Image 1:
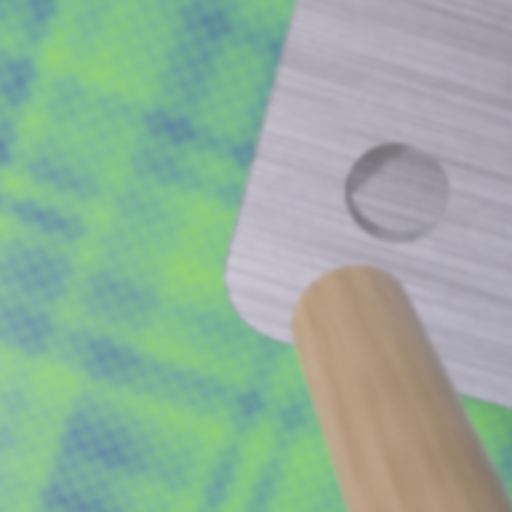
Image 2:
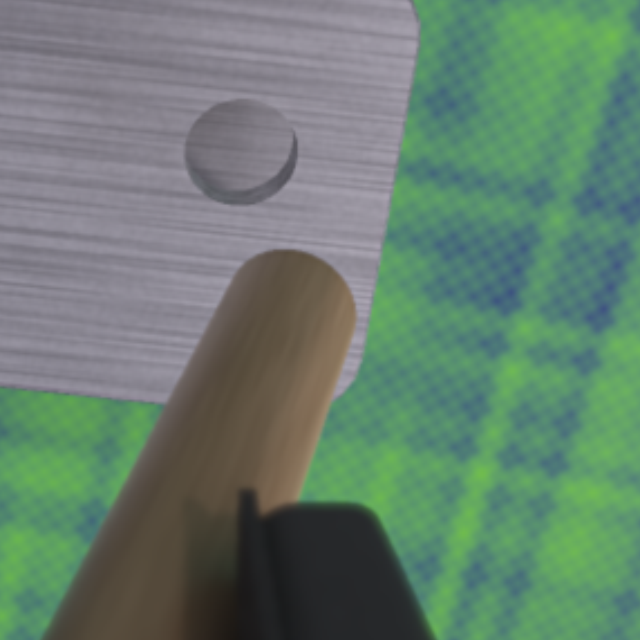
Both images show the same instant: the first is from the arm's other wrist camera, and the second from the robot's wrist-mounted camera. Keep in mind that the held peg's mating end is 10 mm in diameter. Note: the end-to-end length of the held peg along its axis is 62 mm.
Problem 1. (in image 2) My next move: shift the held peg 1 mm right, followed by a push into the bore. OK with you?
Not yet. That move goes the wrong way. Tilt the held peg's tail end 17° right and 5° away from the camera, pivoting on its tip. Move the held peg 1 mm left. Then slide it straight in.
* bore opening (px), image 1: [397, 193]
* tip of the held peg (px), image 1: [352, 320]
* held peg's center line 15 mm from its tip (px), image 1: [390, 414]
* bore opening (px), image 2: [241, 152]
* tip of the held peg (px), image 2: [290, 310]
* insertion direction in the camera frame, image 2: [0.00, -0.28, 0.96]
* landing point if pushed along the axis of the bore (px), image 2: [248, 152]
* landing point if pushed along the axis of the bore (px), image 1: [390, 192]
